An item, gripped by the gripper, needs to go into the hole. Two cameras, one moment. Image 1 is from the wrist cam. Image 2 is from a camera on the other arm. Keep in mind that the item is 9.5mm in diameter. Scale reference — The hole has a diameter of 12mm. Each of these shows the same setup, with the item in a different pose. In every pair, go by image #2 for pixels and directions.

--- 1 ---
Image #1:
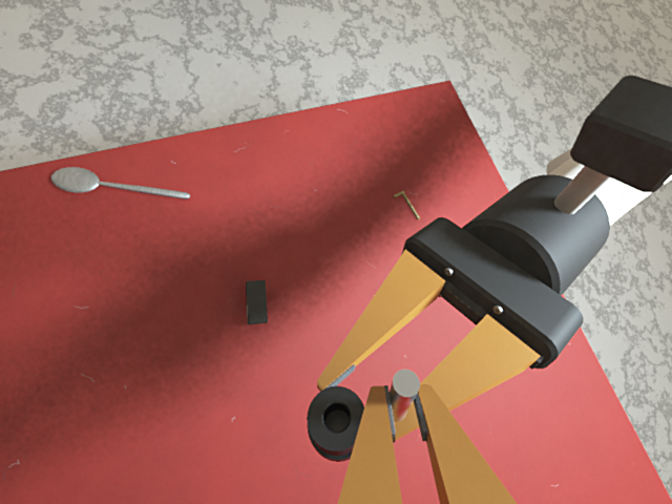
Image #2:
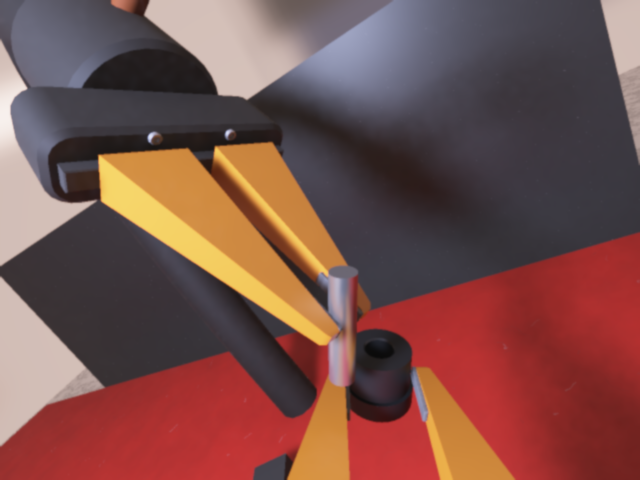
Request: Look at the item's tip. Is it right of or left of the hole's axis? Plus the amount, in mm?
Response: left, 13.7 mm

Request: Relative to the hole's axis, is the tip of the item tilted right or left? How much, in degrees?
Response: 0.0°

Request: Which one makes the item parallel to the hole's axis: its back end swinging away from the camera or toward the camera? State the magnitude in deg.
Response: 0.0°

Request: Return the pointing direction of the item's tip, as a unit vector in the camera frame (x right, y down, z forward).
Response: [0.01, 0.95, 0.32]

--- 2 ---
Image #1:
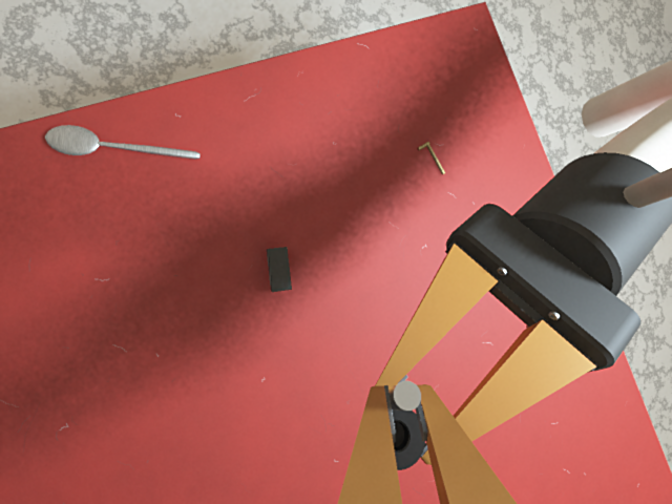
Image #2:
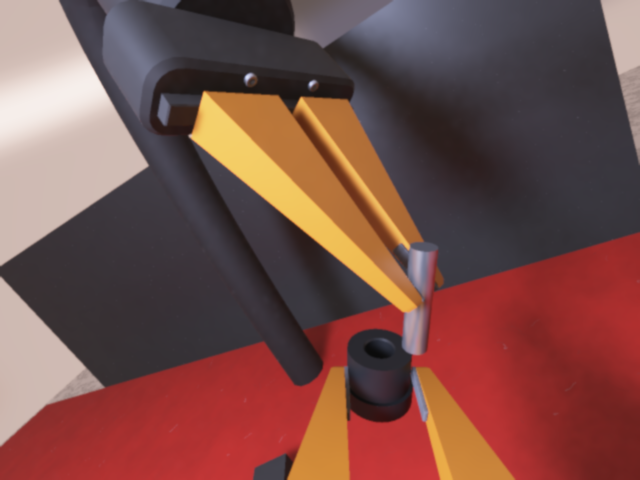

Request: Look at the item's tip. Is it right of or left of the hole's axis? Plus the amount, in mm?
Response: right, 13.5 mm

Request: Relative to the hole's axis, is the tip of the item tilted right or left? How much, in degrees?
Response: 0.0°

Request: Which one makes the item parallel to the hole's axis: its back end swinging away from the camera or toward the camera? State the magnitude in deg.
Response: 0.0°

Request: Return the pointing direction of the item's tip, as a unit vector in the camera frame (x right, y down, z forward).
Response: [0.01, 0.95, 0.32]

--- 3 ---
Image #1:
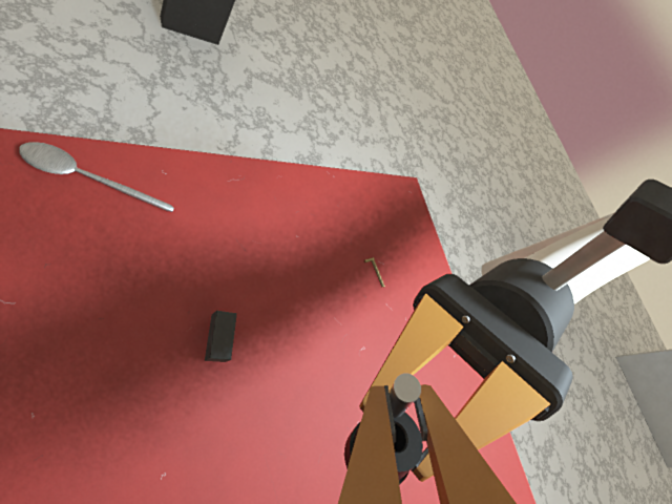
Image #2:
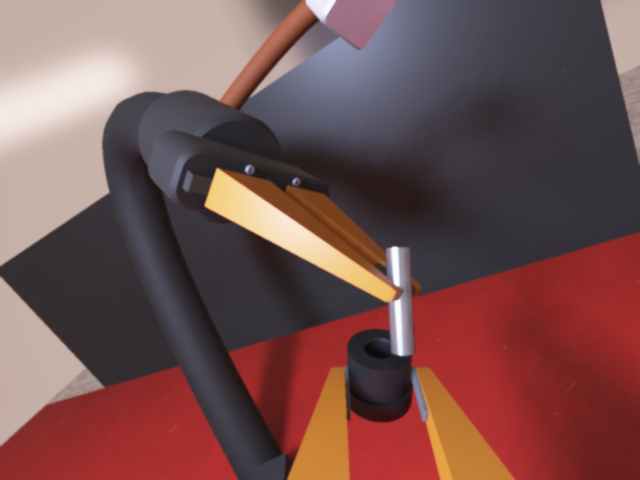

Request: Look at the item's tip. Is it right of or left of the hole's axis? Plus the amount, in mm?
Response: right, 9.5 mm

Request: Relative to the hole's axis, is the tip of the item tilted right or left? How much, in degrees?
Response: right, 6.6°

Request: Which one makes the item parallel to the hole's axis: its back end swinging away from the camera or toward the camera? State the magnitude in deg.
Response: toward, 24.0°

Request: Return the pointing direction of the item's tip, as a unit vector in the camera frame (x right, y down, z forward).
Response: [0.03, 0.99, -0.10]

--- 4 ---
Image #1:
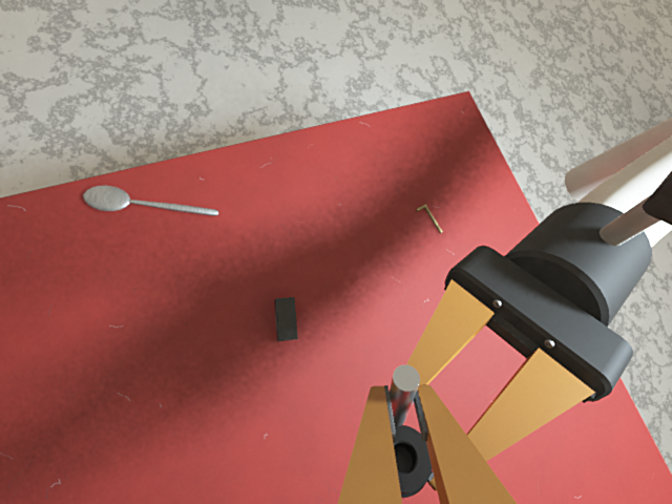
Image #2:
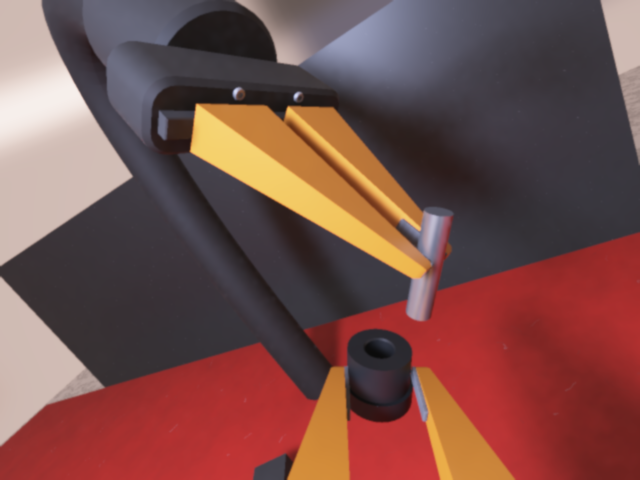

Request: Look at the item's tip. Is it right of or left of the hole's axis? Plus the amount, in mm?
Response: right, 14.1 mm

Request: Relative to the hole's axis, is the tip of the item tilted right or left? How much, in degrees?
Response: left, 4.6°

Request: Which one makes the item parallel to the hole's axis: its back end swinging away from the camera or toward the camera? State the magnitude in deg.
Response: away, 3.3°

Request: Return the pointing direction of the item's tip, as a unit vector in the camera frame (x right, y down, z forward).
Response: [-0.05, 0.92, 0.39]
